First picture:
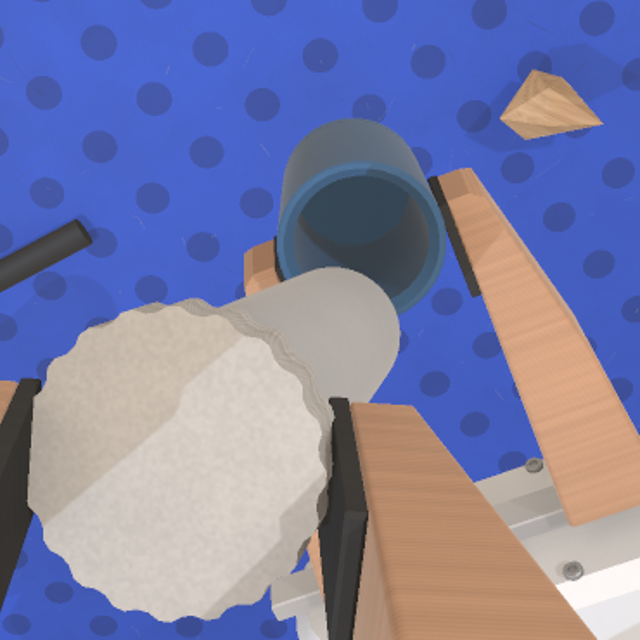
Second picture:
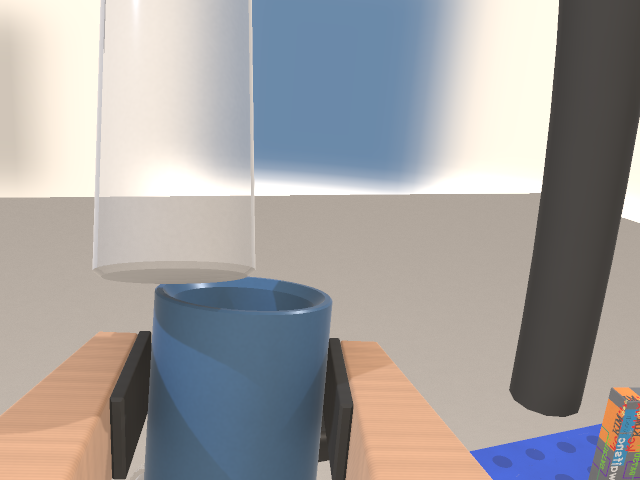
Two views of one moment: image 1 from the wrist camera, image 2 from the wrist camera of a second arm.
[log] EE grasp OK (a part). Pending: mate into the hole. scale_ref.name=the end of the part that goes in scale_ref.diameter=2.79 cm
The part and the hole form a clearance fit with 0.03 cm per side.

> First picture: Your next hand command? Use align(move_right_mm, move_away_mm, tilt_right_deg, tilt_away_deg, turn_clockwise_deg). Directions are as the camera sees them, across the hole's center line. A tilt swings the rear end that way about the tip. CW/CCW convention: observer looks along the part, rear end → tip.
align(7.7, -17.2, 9, 14, 0)
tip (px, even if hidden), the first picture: (334, 333)
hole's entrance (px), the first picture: (361, 244)
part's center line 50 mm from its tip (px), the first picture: (283, 374)
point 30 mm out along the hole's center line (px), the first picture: (369, 291)
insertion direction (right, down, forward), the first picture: [0.00, -0.26, 0.96]
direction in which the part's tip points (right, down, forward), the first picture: [0.19, -0.03, 0.98]
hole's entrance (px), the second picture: (245, 291)
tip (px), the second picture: (176, 277)
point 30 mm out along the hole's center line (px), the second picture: (256, 142)
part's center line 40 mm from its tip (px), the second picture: (177, 64)
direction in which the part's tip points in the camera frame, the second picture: [0.03, 0.99, -0.16]
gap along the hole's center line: 4.7 mm
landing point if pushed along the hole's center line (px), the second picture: (174, 303)
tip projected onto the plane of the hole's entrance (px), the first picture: (333, 325)
